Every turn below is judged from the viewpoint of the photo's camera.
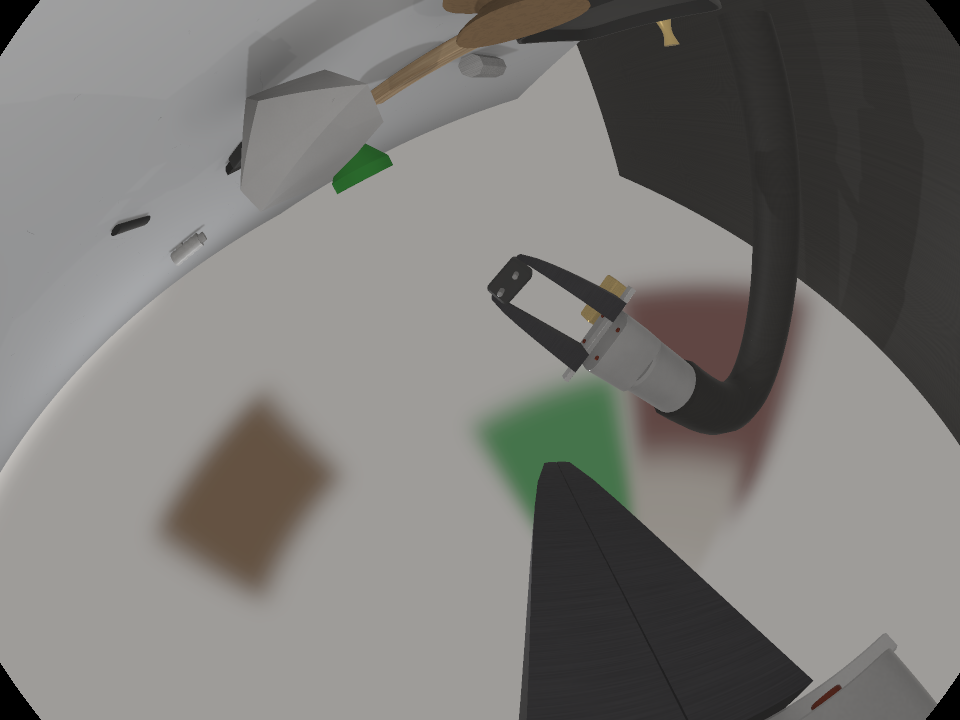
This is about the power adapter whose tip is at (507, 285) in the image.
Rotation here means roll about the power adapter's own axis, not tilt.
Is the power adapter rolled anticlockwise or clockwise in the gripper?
clockwise

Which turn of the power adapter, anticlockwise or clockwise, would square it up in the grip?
anticlockwise
